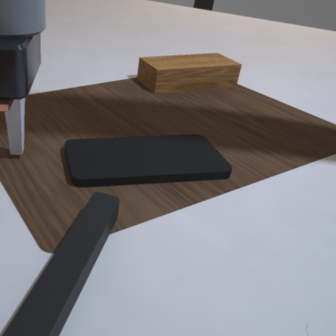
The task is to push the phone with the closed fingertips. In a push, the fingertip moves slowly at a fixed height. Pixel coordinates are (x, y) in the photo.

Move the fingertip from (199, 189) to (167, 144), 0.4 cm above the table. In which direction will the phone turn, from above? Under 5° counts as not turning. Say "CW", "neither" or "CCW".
CCW
